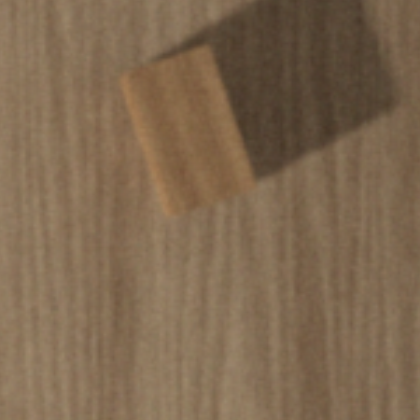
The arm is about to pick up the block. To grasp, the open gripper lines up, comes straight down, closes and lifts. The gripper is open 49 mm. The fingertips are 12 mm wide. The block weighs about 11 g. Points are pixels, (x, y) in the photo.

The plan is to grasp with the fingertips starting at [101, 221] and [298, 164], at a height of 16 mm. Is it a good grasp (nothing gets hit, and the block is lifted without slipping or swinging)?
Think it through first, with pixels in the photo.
Way in: clear.
The fingers overlap it by 11 mm from their tips.
Width at the pads: 19 mm
Once gripped, the pads press on it head-on.
Weight: about 11 g
Center of mass: [186, 132], 15 mm horizontally from the middle of where it's gripped
The pads can hold that.
Answer: Yes
